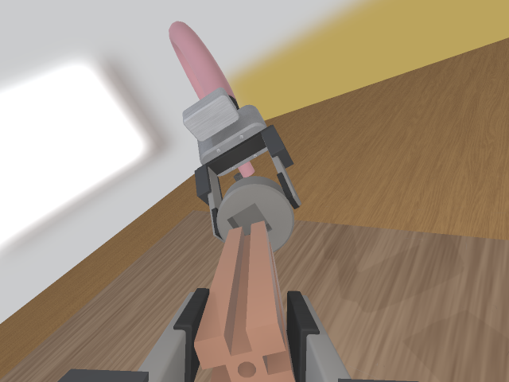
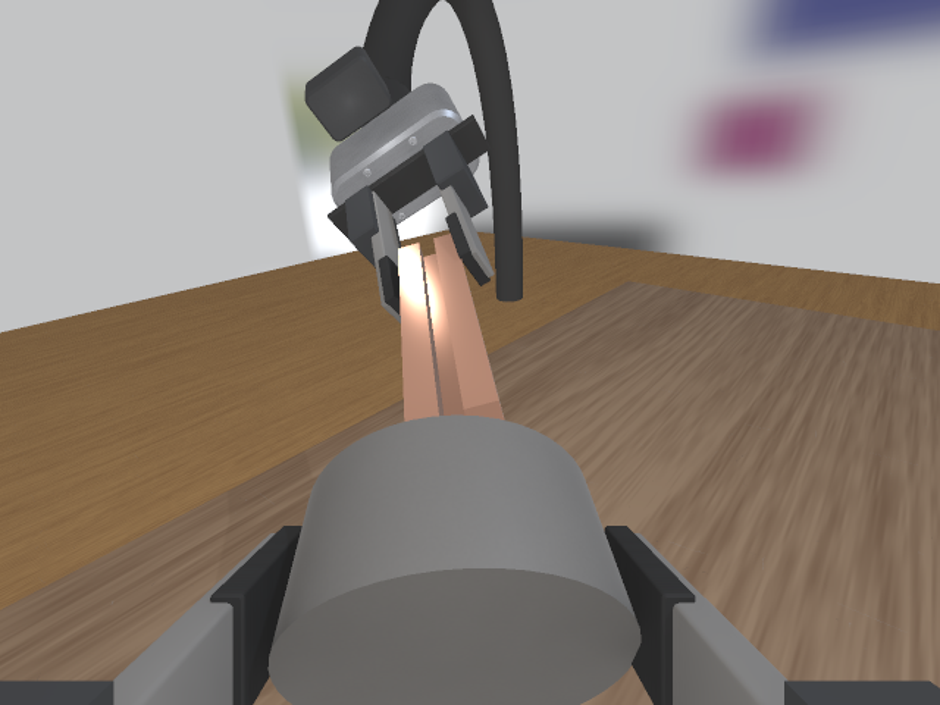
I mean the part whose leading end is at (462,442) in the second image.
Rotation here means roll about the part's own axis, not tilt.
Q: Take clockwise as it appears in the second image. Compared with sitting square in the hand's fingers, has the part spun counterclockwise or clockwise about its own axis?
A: Clockwise

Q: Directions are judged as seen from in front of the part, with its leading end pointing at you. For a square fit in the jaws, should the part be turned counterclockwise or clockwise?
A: Counterclockwise

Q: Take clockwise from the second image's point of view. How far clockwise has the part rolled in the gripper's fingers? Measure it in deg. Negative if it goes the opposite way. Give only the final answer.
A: 17

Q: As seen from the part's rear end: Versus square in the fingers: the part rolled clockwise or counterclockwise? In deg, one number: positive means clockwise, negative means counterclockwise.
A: -17

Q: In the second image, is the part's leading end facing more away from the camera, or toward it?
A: Toward
